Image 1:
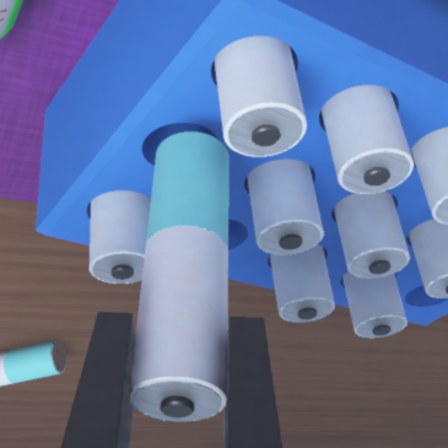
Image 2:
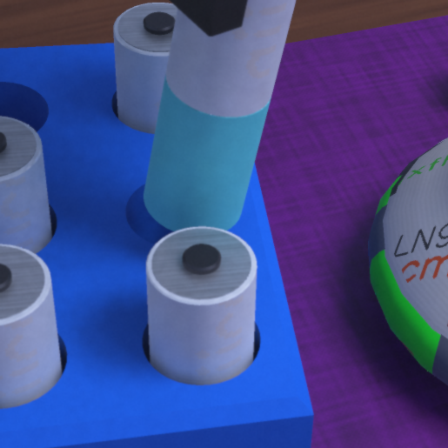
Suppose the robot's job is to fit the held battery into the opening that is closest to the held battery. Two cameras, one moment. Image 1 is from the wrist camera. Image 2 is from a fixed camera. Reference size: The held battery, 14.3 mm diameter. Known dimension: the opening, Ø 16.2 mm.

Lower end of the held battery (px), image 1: (192, 156)
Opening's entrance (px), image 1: (180, 147)
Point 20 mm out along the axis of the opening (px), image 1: (186, 230)
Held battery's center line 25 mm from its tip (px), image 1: (186, 261)
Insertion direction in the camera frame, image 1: [-0.09, -0.79, 0.61]
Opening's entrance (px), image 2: (179, 210)
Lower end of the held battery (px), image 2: (192, 203)
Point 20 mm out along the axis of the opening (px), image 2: (178, 107)
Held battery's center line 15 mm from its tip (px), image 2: (209, 126)
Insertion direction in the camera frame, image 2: [-0.11, 0.71, 0.69]
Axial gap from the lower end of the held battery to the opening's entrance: 6.8 mm
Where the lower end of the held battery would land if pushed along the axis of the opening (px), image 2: (193, 236)
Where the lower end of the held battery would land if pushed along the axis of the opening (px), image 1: (190, 130)

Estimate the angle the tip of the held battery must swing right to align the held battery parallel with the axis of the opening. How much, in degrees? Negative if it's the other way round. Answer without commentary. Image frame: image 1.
-6

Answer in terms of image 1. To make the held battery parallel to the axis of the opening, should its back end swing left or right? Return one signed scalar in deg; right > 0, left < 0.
6

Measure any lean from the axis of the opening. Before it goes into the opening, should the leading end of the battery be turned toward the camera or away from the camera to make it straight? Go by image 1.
toward

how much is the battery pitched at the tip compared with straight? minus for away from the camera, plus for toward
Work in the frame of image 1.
-7°

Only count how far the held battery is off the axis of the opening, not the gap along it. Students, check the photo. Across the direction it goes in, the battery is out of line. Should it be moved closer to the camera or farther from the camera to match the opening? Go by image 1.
Farther

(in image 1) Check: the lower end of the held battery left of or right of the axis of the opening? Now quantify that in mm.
2.2 mm right

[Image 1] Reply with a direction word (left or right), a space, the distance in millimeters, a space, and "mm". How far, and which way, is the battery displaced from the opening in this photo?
right 2.2 mm

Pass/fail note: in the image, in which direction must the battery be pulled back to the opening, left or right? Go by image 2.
Left
